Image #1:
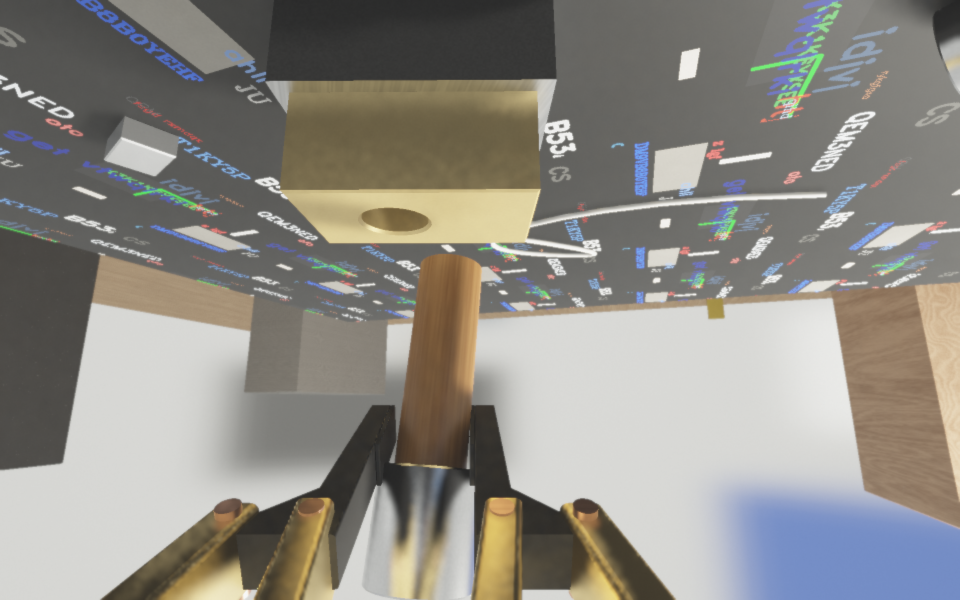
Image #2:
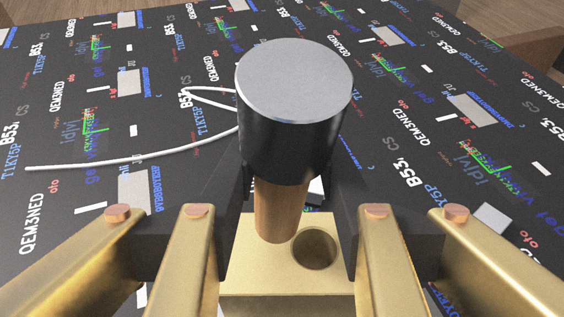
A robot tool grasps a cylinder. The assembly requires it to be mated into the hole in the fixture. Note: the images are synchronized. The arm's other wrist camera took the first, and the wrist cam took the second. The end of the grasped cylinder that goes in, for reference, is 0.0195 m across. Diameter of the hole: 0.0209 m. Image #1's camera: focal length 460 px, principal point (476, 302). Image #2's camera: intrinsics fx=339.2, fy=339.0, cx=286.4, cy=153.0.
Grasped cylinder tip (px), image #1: (451, 268)
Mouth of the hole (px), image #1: (395, 222)
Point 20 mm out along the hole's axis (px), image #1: (392, 284)
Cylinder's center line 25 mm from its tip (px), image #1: (443, 343)
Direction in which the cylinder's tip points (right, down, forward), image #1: [0.07, -0.92, 0.38]
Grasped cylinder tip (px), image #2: (276, 222)
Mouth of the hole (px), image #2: (314, 247)
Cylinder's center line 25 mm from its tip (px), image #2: (279, 197)
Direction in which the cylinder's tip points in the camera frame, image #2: [-0.07, 0.55, 0.83]
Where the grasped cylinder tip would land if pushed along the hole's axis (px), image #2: (277, 238)
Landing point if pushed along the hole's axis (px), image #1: (451, 228)

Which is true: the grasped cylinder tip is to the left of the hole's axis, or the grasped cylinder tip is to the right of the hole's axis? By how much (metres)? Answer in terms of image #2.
0.0177 m left

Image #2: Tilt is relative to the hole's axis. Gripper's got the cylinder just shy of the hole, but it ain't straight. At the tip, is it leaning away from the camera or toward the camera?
Away

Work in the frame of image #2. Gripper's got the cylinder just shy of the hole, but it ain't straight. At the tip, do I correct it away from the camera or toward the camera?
Toward

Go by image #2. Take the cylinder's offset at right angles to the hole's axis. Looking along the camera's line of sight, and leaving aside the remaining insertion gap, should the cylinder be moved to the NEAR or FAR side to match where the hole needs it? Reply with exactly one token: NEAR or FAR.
NEAR

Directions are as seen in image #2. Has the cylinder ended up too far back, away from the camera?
Yes
